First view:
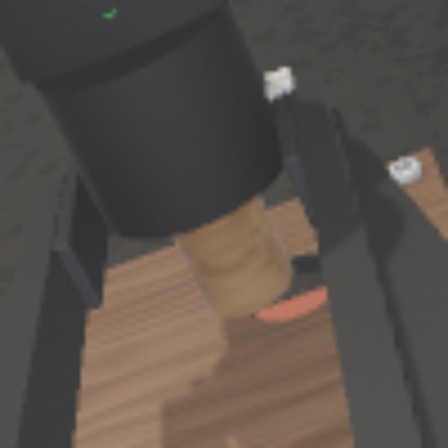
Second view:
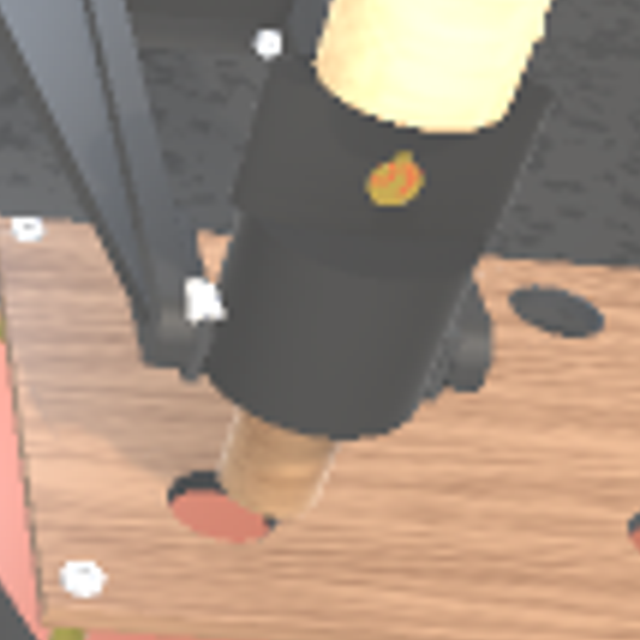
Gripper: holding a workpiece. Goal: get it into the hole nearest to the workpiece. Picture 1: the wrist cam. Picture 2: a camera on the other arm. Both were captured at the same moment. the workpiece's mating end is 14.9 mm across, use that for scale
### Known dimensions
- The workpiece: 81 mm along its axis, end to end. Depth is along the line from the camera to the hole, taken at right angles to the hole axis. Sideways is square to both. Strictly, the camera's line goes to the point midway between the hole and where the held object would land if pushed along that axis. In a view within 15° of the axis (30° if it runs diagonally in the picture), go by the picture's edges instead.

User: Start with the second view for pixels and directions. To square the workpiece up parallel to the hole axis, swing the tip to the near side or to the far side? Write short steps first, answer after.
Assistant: Tip at (267, 485)
50 mm back along its center line: (372, 189)
If it were straight, that would be at (368, 179)
The difference has a component of 8.1 px to the near side
At about 3.59 px/mm, that's 8.1 / 3.59 = 2.3 mm
Its rear end leans asin(2.3 / 50) = 3° that way, so its tip points to the far side
=> Near side
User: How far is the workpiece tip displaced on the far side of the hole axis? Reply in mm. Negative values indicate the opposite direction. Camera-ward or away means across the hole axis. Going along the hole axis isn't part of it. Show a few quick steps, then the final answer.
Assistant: The second view: tip at (267, 485), hole at (222, 505)
The first view: tip at (250, 289), hole at (292, 286)
Let g be the gap along the axis, d the offset away from the second view's camera, and s the offset to the right in the second view
s ≈ 5.2 mm
In the second view it looks 4.7 mm out along the axis: 0.81 g + 0.59 d - 0.01 s = 4.7
In the first view it looks 2.5 mm out along the axis: 0.83 g - 0.49 d + 0.28 s = 2.5
Solving: g = 3.3 mm, d = 3.5 mm
=> 3.5
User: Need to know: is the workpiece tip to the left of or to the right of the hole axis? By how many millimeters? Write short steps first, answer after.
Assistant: Tip at (267, 485), hole at (222, 505)
Gap along the axis ≈ 3.3 mm
Pushed straight in, it lands at (261, 502)
Its miss has a component of 36.3 px right
Scale that way ≈ 7.0 px/mm
Offset = 36.3 / 7.0 = 5.2 mm
=> 5.2 mm right
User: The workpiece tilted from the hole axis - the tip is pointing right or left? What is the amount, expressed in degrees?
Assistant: 1° left
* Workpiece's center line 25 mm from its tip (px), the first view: (188, 159)
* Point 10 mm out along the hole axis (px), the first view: (270, 238)
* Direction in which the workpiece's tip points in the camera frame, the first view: [0.41, 0.82, 0.41]
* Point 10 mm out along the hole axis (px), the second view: (239, 451)
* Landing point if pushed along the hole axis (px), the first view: (258, 304)
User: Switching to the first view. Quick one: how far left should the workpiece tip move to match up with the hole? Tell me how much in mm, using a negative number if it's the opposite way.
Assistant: -6.2
